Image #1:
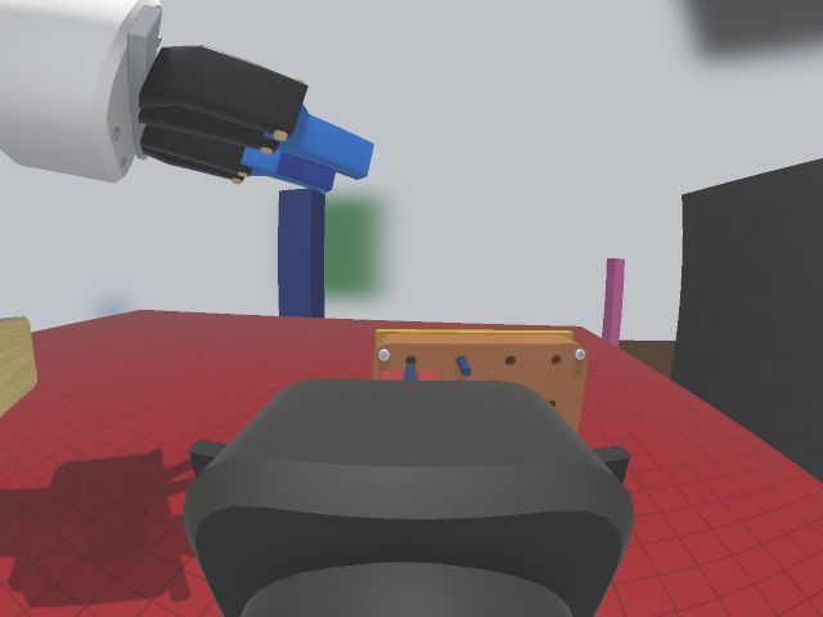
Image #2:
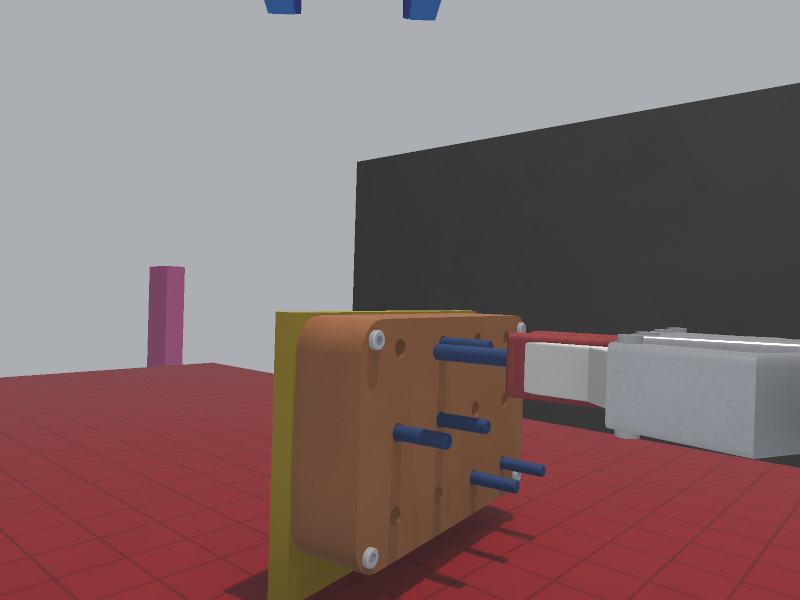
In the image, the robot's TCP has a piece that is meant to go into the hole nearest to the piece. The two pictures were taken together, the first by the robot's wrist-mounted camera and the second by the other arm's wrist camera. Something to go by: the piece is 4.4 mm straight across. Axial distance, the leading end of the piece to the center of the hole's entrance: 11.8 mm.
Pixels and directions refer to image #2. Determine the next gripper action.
It's lined up and straight, so slide it straight in.
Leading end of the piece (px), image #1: (410, 368)
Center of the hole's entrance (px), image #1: (410, 361)
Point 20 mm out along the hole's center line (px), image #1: (410, 374)
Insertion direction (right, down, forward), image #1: [0.00, -0.13, 0.99]
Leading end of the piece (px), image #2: (436, 351)
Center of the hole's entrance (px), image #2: (400, 348)
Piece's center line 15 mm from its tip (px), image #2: (487, 356)
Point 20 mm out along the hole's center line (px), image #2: (463, 353)
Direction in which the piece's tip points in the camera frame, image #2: [-0.83, -0.03, 0.56]
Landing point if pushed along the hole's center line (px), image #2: (400, 348)
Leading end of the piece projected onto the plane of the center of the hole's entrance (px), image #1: (410, 361)
